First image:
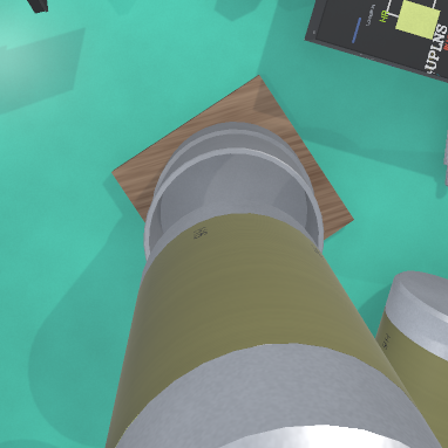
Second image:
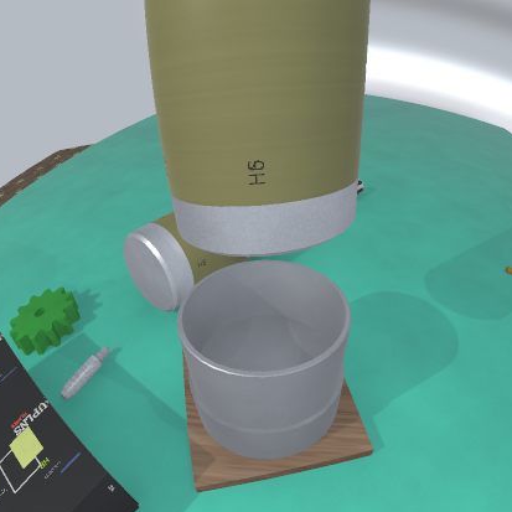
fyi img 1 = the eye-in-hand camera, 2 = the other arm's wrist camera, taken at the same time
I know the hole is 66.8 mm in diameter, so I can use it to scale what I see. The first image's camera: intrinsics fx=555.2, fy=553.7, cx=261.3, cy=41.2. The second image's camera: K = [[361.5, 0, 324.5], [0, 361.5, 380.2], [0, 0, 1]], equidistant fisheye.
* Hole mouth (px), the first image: [234, 238]
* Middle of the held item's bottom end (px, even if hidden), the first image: [234, 290]
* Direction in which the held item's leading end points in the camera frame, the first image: [-0.13, 0.00, 0.99]
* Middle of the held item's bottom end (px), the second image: [266, 215]
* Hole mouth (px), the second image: [263, 307]
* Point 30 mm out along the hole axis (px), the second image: [262, 243]
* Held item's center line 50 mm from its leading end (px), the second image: [258, 69]
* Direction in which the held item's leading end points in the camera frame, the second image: [-0.03, 0.63, 0.77]
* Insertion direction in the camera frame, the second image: [-0.10, 0.61, 0.78]
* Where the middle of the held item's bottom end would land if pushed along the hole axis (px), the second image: [267, 302]
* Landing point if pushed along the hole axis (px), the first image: [234, 246]
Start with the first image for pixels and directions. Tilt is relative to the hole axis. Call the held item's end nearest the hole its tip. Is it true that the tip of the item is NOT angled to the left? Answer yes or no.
no
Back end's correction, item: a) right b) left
b
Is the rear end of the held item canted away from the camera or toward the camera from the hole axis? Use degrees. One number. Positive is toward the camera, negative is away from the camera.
-0.2
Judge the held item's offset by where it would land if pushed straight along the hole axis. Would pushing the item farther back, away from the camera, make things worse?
Yes
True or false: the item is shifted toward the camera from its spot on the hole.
False
